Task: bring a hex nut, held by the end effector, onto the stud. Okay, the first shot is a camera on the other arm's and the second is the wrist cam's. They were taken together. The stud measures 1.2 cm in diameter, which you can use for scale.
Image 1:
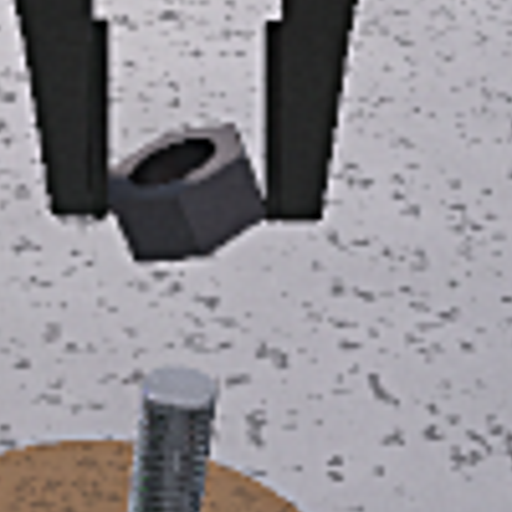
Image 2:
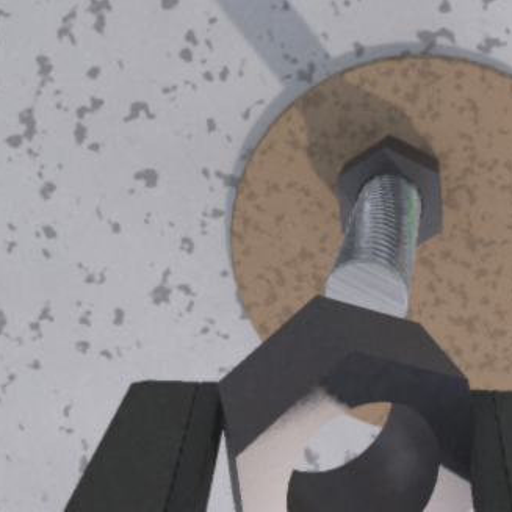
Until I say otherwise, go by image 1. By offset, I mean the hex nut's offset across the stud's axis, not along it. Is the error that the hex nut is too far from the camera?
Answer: No
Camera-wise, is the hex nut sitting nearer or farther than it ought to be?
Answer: nearer
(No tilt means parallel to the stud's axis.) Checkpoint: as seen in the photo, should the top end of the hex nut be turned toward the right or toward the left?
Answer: right
